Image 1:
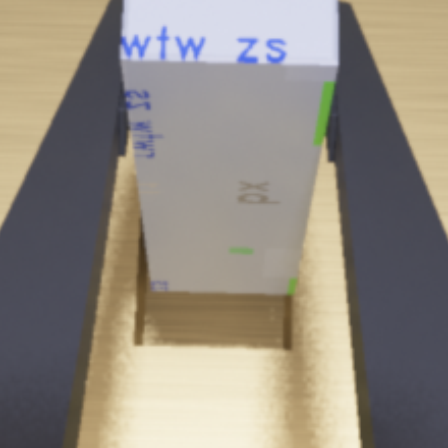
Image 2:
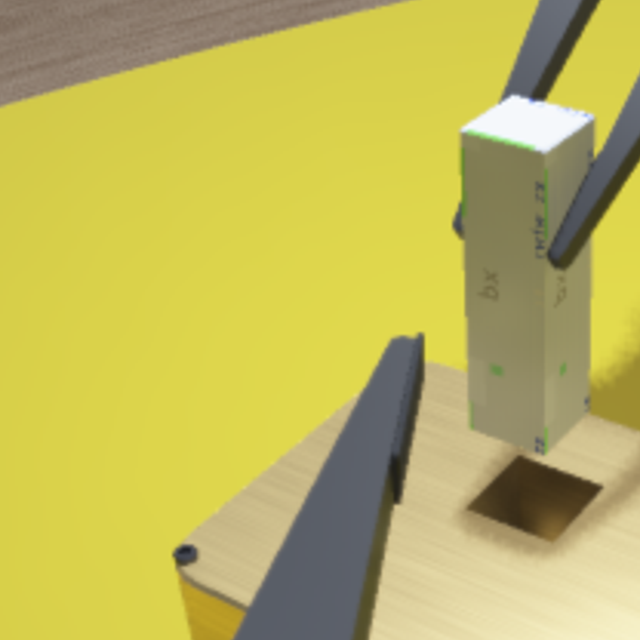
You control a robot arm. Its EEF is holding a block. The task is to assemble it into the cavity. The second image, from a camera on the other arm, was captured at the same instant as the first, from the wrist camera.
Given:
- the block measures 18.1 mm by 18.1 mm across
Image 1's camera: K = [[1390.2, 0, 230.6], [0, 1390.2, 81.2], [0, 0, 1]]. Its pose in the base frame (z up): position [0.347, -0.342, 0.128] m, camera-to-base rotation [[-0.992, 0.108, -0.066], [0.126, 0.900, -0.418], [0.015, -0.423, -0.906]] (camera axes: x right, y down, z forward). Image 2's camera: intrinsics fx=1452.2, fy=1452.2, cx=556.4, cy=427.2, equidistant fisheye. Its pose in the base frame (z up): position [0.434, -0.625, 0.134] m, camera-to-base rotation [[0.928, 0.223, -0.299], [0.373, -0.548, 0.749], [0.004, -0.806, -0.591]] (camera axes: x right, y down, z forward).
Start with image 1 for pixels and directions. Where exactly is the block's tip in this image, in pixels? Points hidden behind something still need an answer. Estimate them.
(225, 226)
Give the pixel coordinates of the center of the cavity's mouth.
(214, 271)
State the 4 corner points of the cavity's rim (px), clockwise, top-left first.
(141, 196), (292, 200), (292, 349), (133, 345)
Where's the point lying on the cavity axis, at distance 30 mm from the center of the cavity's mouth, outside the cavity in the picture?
(215, 198)
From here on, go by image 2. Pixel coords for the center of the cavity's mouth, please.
(535, 497)
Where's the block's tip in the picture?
(529, 421)
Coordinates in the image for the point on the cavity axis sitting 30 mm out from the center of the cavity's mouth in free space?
(534, 382)
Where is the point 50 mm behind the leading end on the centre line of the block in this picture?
(528, 208)
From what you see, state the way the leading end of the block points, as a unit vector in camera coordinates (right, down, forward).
[-0.01, 0.81, 0.59]
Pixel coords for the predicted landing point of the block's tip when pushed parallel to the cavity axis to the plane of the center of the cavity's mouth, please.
(530, 495)
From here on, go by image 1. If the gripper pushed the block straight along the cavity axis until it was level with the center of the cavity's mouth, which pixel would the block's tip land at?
(223, 271)
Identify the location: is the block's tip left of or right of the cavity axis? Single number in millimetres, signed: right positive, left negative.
+1.2
